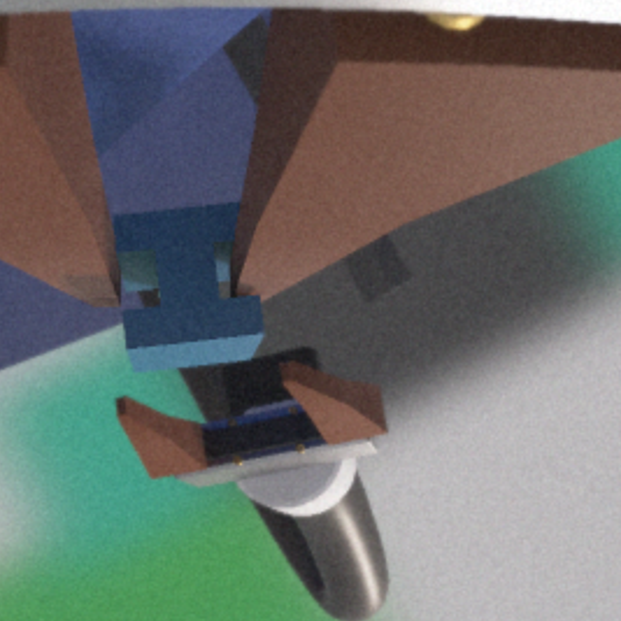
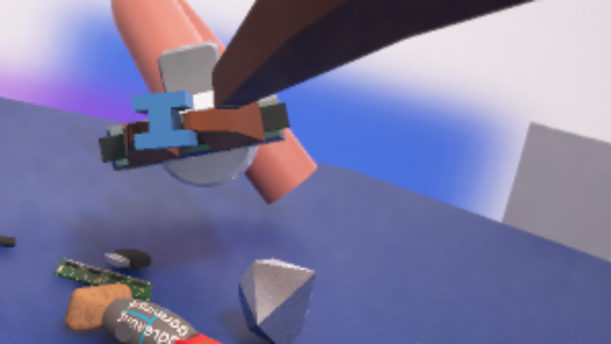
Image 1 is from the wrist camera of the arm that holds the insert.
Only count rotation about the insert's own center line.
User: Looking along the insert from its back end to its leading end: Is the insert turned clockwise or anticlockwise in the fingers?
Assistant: anticlockwise
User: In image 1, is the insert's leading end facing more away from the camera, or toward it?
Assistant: away
